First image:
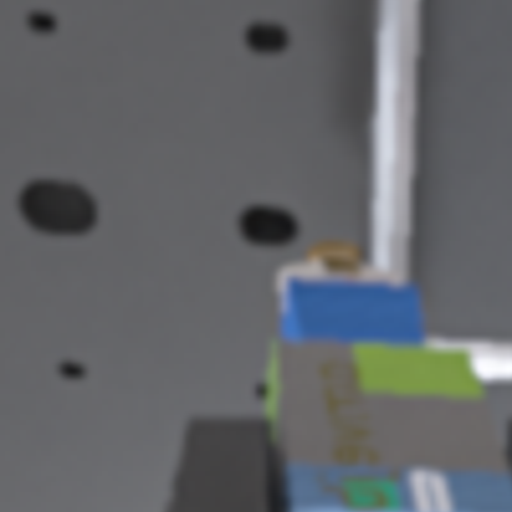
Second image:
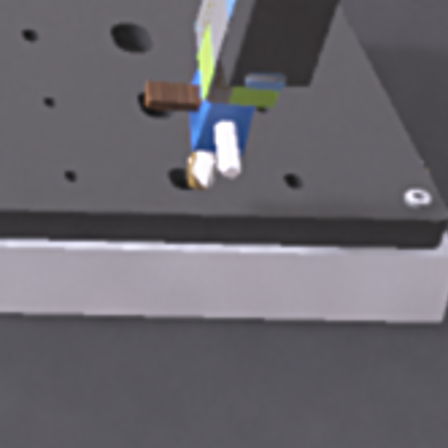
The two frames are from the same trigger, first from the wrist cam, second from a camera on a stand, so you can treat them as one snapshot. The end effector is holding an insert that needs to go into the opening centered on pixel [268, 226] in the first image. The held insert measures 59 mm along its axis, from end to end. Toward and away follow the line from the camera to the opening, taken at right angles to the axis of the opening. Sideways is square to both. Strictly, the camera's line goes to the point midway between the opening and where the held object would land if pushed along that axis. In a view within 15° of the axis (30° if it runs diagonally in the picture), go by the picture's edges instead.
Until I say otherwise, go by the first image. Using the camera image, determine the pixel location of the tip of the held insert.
[334, 258]
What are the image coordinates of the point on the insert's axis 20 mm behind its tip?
[351, 343]
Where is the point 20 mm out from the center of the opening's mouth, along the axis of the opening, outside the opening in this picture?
[224, 299]
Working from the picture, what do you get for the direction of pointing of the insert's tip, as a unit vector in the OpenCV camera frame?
[-0.08, -0.54, 0.84]
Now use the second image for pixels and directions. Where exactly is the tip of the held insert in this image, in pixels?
[198, 176]
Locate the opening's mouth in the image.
[182, 178]
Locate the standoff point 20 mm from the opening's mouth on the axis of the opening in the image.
[199, 92]
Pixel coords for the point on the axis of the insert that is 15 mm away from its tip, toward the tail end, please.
[215, 126]
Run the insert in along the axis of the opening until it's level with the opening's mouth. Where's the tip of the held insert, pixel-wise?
[192, 207]
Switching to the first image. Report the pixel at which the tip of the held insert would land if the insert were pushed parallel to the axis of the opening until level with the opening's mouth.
[346, 233]
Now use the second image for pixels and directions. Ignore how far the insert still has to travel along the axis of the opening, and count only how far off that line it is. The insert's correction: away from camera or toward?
Away from the camera.
